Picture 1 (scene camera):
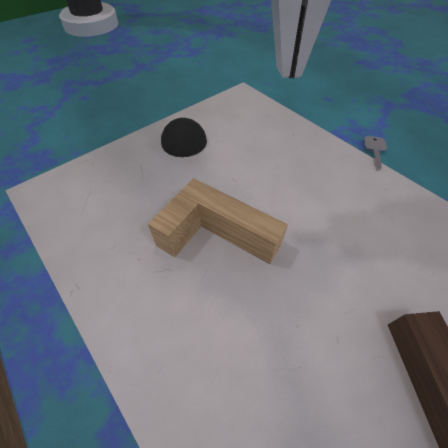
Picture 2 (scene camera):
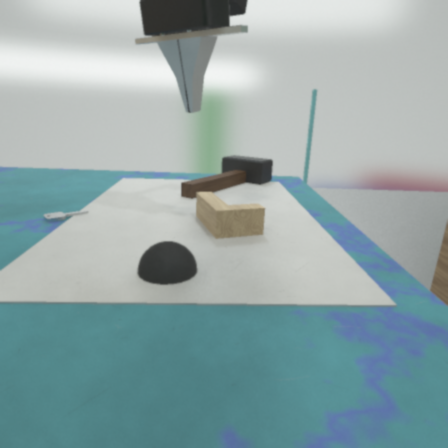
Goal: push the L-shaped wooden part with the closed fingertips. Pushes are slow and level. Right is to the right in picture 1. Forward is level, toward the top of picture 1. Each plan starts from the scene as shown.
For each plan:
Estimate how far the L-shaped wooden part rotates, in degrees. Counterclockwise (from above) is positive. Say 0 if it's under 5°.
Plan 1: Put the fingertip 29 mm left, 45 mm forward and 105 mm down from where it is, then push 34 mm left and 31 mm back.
21
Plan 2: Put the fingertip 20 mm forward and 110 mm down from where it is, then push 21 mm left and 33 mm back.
-21
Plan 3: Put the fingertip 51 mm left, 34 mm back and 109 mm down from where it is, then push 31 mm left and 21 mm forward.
-33
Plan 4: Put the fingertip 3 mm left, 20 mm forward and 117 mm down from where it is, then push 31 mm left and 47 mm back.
-39
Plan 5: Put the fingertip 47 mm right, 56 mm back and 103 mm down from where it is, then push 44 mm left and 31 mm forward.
0
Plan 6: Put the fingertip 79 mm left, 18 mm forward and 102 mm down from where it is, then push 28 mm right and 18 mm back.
0
